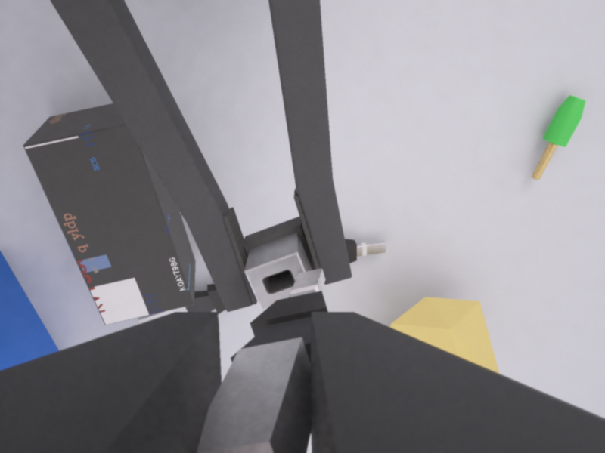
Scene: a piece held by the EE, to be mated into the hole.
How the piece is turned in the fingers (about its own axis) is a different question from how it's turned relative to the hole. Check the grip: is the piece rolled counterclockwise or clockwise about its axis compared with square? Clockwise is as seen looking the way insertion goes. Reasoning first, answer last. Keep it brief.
Across its tip, its midline runs from x=299, y=279 to x=324, y=273
Square in the fingers, that would run from x=299, y=275 to x=324, y=277
So it's rolled about 17° counterclockwise
Answer: counterclockwise
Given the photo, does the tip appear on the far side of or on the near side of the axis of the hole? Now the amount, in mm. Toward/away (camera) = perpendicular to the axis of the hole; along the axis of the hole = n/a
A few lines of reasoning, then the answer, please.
Tip at x=311, y=276, hole at x=279, y=281
Gap along the axis ≈ 0.6 mm
Pushed straight in, it lands at x=311, y=275
Its miss has a component of 6.2 px to the near side
Scale that way ≈ 4.27 px/mm
Offset = 6.2 / 4.27 = 1.5 mm
Answer: near side, 1.5 mm
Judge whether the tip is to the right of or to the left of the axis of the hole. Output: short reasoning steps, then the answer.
Tip at x=311, y=276, hole at x=279, y=281
Gap along the axis ≈ 0.6 mm
Pushed straight in, it lands at x=311, y=275
Its miss has a component of 32.8 px right
Scale that way ≈ 4.58 px/mm
Offset = 32.8 / 4.58 = 7.2 mm
Answer: right
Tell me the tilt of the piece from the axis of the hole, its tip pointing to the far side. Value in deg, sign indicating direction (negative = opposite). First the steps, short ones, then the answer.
If it were straight, the piece would be seen about 22° from end-on
It's seen about 24° from end-on
Its tail end leans 24 - 22 = 2° to the far side, so its tip points to the near side
Answer: -2
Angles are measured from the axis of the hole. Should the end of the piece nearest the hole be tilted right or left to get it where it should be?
left
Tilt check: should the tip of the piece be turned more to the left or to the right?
left
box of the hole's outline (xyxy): [262, 269, 295, 293]
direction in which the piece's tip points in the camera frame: [0.17, -0.30, 0.94]
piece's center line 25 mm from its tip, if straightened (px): x=316, y=330
